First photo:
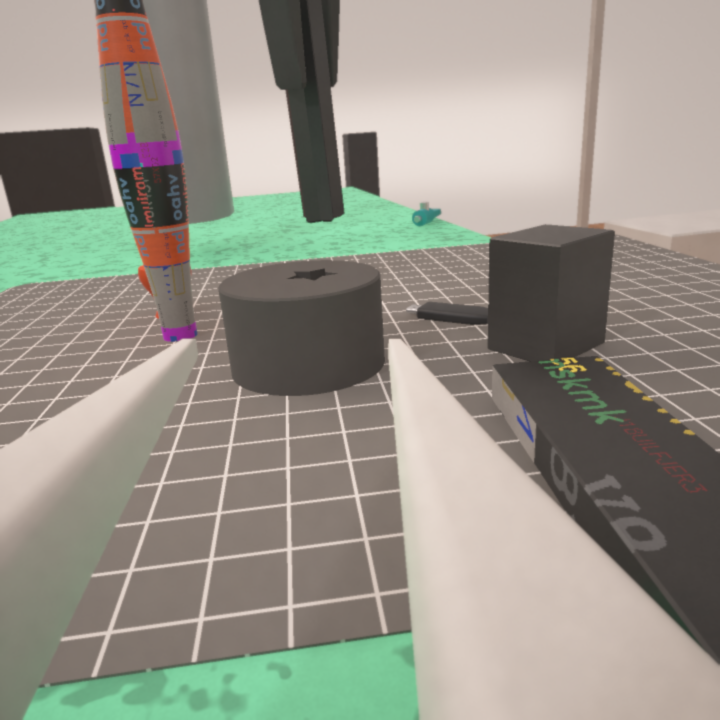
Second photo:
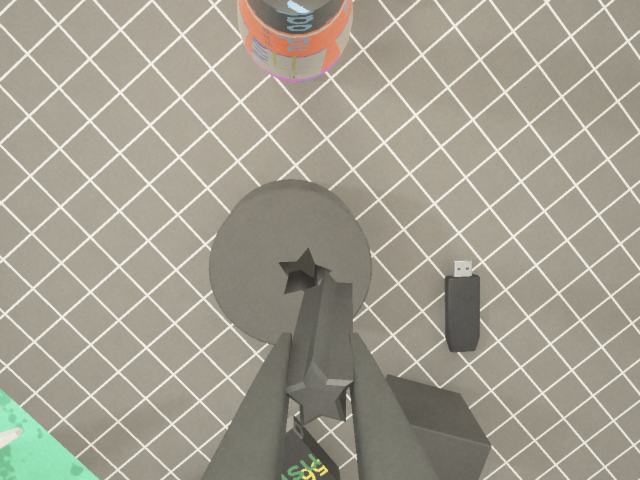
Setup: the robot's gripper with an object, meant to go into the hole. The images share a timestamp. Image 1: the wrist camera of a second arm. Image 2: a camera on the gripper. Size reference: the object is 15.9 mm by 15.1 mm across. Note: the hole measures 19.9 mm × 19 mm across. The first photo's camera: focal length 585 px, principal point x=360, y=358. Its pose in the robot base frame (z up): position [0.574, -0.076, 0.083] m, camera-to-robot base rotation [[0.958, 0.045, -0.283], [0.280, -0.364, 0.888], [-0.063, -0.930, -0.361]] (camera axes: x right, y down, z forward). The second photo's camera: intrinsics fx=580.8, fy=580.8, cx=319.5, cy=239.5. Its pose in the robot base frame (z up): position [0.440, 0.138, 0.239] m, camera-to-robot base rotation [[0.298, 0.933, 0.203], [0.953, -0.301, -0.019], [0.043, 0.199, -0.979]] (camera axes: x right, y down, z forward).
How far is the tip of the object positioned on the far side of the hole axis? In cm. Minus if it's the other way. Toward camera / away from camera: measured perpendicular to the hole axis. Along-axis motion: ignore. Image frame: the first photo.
0.58
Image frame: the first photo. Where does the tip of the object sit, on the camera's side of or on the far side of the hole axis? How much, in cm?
0.58 cm to the far side
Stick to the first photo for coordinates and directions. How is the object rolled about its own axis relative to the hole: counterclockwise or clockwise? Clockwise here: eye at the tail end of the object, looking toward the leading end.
counterclockwise
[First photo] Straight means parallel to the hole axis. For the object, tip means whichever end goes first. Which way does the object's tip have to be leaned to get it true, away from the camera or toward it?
Toward
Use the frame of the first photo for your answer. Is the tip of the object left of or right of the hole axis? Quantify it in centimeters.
0.61 cm right
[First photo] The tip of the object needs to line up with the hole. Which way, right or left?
left
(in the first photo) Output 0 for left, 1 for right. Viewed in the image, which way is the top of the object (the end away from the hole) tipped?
0
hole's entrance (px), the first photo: x=311, y=274
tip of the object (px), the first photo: x=323, y=219
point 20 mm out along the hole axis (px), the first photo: x=306, y=220
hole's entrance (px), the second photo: x=303, y=275
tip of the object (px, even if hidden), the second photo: x=329, y=293
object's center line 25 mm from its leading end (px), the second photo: x=326, y=319
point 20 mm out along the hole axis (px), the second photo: x=304, y=290
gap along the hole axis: 1.90 cm
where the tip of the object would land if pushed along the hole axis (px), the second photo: x=326, y=277
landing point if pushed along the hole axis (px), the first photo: x=327, y=269
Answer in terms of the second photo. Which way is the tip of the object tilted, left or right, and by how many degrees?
Right, 5.5 degrees
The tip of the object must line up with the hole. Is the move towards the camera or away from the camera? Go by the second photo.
towards
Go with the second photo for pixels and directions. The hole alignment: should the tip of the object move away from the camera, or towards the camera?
towards
